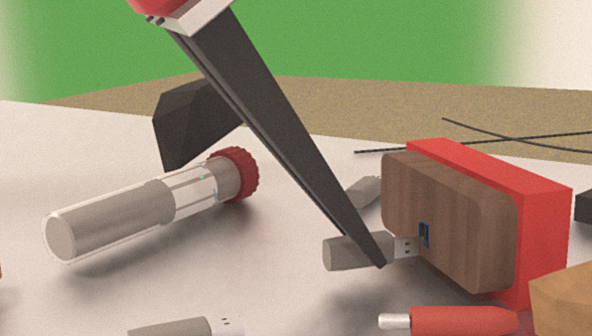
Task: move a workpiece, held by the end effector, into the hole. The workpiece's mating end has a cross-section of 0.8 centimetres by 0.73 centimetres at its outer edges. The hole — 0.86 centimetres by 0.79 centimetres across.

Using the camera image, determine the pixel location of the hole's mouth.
[423, 233]
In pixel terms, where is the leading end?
[416, 243]
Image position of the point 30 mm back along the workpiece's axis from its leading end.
[347, 252]
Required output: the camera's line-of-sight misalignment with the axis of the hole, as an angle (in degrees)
65 degrees
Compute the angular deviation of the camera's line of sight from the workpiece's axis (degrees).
65 degrees
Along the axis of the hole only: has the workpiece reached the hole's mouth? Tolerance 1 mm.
no
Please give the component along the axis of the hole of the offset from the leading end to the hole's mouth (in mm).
3.1 mm
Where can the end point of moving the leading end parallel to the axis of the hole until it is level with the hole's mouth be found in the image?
[423, 242]
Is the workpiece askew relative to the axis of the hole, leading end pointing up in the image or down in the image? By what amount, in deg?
0 degrees
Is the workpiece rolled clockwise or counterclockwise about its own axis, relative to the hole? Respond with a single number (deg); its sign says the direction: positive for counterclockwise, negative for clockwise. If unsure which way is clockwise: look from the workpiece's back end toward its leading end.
0
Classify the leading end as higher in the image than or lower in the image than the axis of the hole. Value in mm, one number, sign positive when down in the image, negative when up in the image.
+3.5
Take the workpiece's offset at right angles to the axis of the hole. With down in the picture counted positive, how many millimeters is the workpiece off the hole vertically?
3.5 mm
